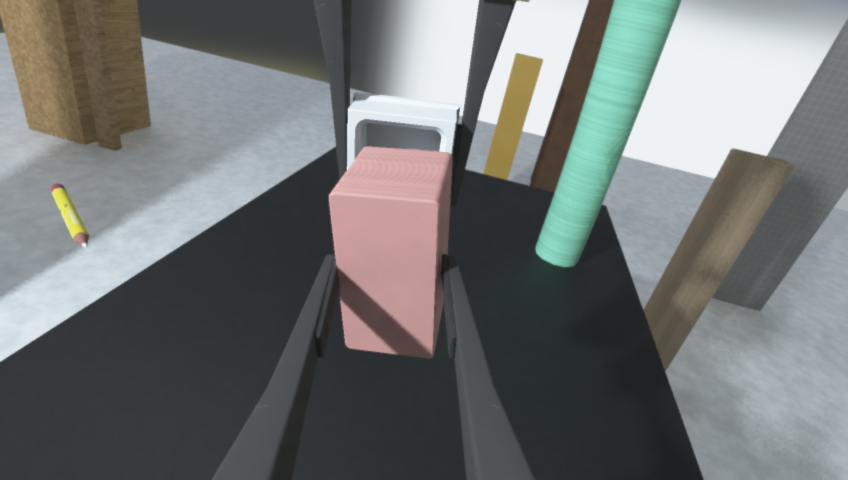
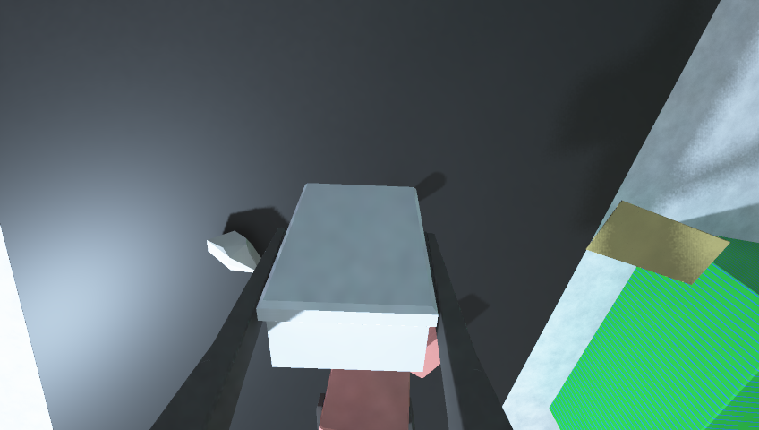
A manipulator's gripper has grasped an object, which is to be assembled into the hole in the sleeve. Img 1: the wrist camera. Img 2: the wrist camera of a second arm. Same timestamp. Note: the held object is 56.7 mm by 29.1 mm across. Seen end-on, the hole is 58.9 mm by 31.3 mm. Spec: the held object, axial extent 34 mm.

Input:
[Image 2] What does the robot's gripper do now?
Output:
Swing the object's back end 5° to the right and 4° toward the viewer, pivoting on its leading end. Turn it 4° clockwise, as seen from its back end. Move the object 7.1 mm to the left and 4.3 mm away from the viewer. Then push it straight in.

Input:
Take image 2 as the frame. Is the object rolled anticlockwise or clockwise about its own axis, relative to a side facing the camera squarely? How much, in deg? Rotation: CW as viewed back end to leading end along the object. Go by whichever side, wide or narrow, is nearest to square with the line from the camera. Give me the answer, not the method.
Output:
3° clockwise
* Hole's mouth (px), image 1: [396, 198]
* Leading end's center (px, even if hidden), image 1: [407, 226]
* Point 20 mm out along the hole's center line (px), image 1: [390, 220]
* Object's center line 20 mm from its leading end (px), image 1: [395, 258]
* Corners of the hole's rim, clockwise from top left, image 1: [360, 123], [442, 132], [426, 262], [356, 254]
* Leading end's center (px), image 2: [372, 361]
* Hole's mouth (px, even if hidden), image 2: [354, 289]
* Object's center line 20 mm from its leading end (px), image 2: [366, 393]
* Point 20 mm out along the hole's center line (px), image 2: [354, 331]
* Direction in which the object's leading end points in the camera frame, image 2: [0.13, -0.83, -0.55]
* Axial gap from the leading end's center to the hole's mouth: 30.8 mm
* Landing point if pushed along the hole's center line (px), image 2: [375, 298]
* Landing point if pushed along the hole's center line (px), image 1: [414, 191]
